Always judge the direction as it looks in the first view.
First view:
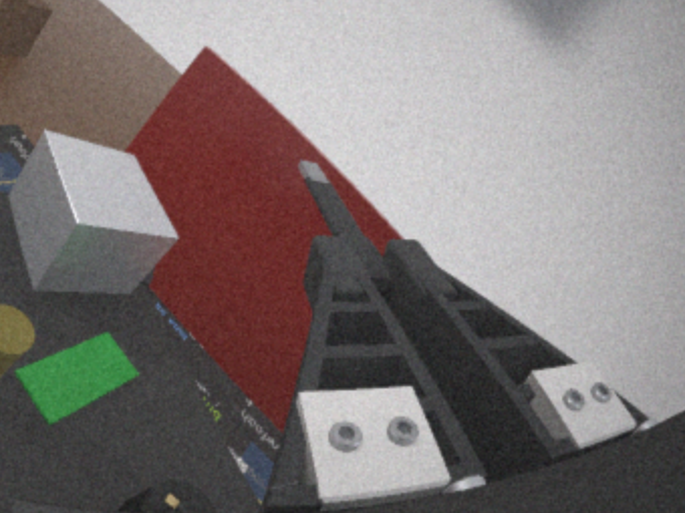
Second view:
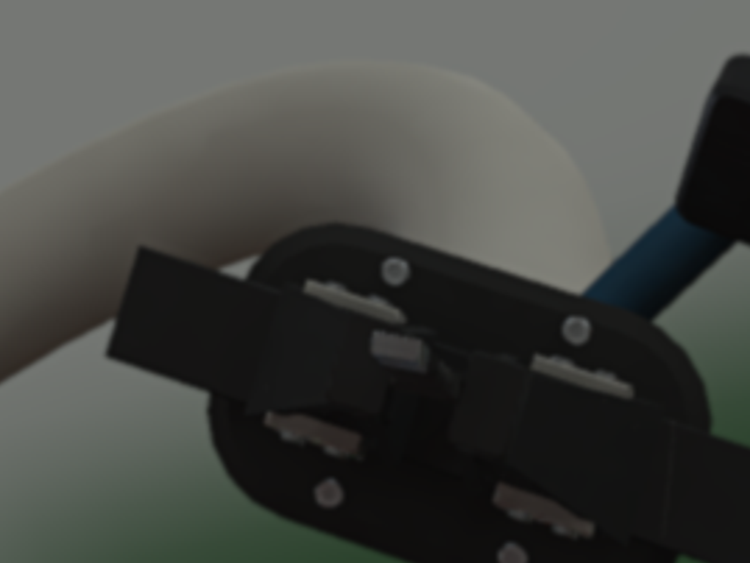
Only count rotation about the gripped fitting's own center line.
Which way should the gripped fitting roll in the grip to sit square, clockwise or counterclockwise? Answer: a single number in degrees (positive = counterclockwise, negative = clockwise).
+8
